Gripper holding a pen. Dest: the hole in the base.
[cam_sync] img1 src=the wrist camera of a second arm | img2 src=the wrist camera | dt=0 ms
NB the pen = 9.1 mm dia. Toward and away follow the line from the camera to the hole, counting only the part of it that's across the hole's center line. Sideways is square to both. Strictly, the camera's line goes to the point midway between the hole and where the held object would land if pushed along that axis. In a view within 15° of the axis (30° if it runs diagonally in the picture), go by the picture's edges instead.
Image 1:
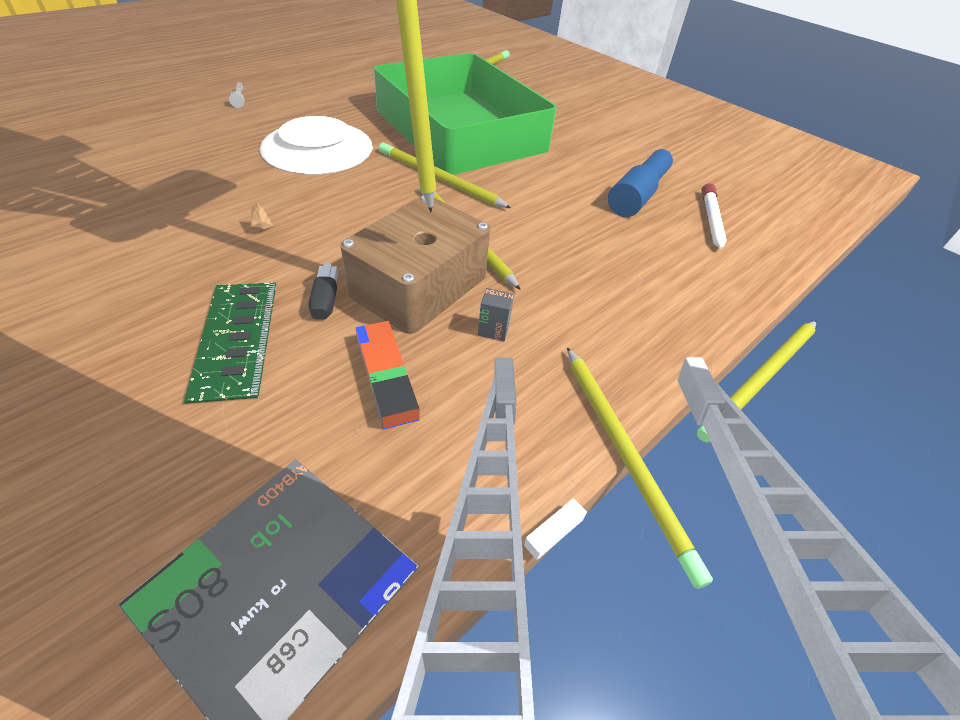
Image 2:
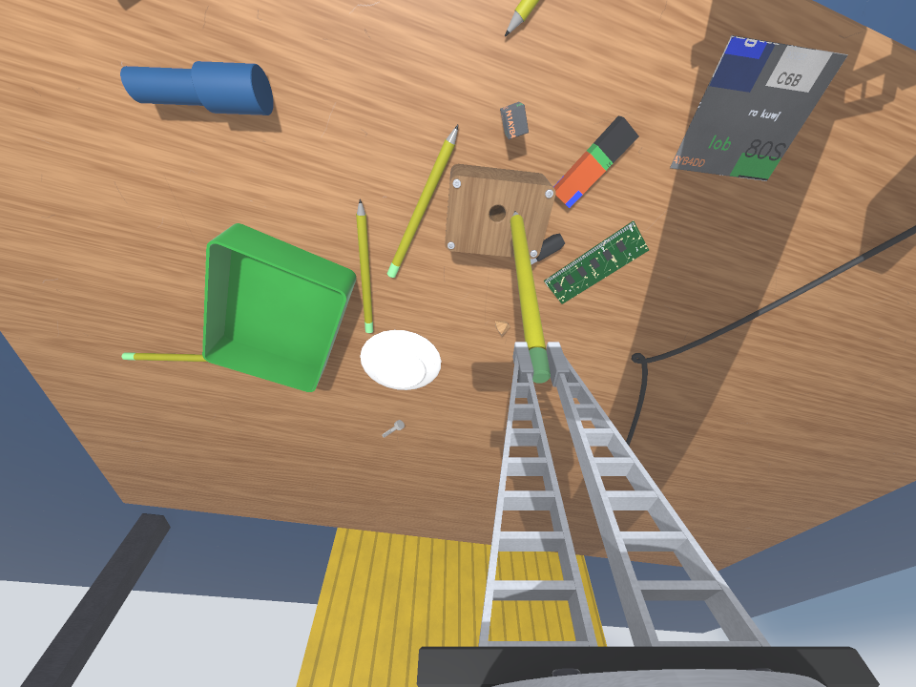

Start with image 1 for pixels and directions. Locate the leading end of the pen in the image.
[430, 212]
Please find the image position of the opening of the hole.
[425, 238]
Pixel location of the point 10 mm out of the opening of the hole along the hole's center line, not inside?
[424, 224]
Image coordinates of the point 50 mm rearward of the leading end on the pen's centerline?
[420, 121]
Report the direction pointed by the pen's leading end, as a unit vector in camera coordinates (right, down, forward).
[0.04, 0.75, 0.66]
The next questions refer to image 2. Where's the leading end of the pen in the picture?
[515, 211]
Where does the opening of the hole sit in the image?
[497, 214]
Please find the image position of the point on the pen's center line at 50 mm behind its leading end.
[521, 250]
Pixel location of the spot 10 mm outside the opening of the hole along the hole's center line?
[498, 218]
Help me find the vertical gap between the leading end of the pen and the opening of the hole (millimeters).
27.9 mm
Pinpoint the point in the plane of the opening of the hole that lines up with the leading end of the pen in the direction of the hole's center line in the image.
[510, 199]
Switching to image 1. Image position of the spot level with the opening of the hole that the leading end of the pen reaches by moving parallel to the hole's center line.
[430, 251]
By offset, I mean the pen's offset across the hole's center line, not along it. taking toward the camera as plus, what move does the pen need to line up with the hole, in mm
-14.3 mm
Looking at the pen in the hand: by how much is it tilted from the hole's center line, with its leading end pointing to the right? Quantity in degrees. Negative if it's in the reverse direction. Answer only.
6
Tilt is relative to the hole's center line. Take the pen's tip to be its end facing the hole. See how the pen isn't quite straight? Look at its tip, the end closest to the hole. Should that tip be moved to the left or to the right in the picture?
Left
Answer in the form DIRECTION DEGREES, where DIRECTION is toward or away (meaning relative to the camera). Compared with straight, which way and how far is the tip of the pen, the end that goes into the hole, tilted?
toward 7
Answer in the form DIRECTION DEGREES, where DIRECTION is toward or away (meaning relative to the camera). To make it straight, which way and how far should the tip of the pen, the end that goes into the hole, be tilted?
away 7
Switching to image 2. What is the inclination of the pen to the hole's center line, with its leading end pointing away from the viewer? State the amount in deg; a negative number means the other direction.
-7
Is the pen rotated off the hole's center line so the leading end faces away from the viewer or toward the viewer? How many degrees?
toward, 7°
